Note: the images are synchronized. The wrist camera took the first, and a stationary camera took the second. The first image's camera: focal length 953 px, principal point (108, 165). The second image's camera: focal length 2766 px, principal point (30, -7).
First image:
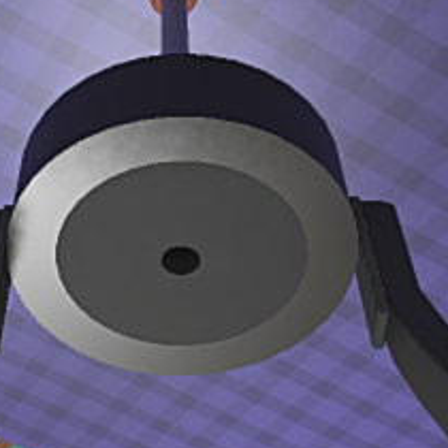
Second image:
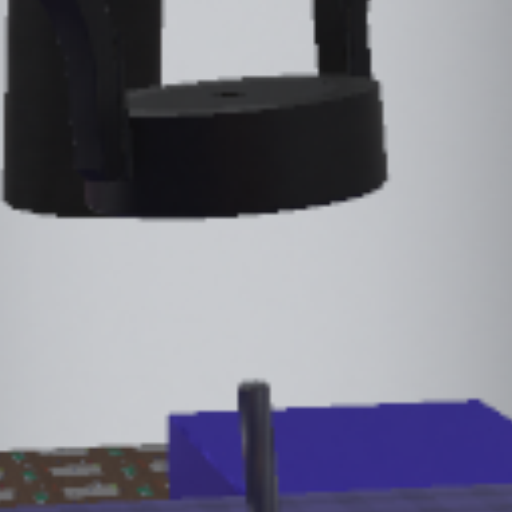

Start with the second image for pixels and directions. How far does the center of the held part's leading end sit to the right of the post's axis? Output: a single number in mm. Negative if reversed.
0.0

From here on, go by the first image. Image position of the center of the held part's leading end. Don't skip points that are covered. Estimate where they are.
(178, 188)

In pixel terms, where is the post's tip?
(175, 79)

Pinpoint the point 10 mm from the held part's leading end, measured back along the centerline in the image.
(179, 233)

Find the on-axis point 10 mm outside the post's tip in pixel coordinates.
(176, 112)

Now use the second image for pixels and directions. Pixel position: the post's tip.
(252, 382)

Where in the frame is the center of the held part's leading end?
(236, 194)

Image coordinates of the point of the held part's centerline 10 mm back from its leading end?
(231, 130)

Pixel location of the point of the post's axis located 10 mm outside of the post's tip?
(247, 319)

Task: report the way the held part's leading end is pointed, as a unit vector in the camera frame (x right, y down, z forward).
[0.09, 0.99, 0.07]

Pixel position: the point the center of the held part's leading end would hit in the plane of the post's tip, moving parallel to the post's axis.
(252, 382)

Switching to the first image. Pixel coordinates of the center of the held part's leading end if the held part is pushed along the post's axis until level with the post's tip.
(175, 79)
